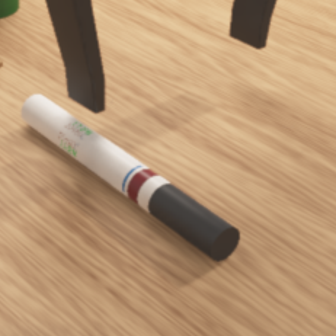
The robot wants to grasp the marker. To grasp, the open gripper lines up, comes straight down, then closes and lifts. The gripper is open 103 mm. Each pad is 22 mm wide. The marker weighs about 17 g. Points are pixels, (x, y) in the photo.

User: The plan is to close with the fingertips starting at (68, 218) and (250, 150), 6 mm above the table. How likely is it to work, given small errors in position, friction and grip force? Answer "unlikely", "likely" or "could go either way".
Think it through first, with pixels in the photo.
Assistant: Way in: clear.
The fingers overlap it by 10 mm from their tips.
Width at the pads: 18 mm
Once gripped, the pads press on it head-on.
Weight: about 17 g
Center of mass: (120, 169), 17 mm horizontally from the middle of where it's gripped
The pads can hold that.
Answer: likely
